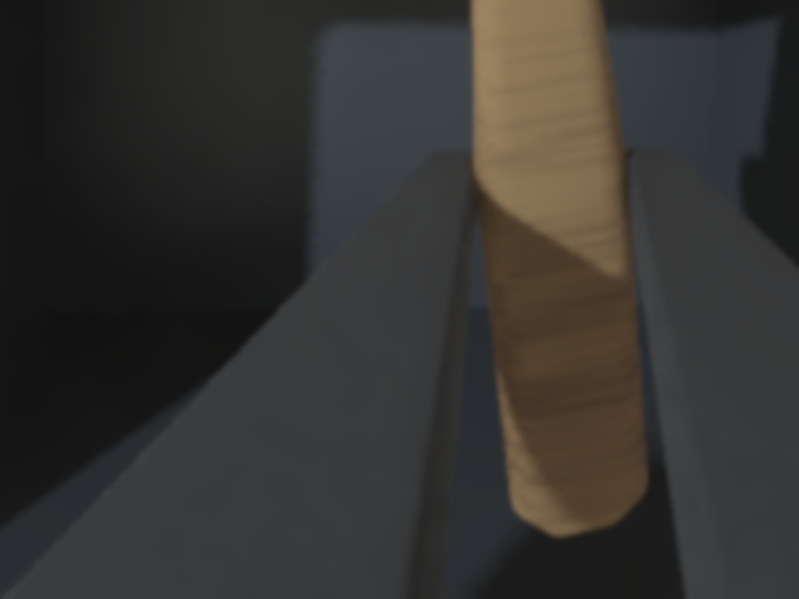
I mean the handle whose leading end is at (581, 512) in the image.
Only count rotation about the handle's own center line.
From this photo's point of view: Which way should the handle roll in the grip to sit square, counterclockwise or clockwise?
clockwise

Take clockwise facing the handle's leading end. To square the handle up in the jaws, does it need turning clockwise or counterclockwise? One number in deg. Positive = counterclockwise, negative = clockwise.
+11

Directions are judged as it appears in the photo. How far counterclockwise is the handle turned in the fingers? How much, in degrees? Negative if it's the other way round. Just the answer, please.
+11

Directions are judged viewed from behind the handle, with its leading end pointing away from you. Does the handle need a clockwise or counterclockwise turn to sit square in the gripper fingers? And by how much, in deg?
clockwise, 11 deg
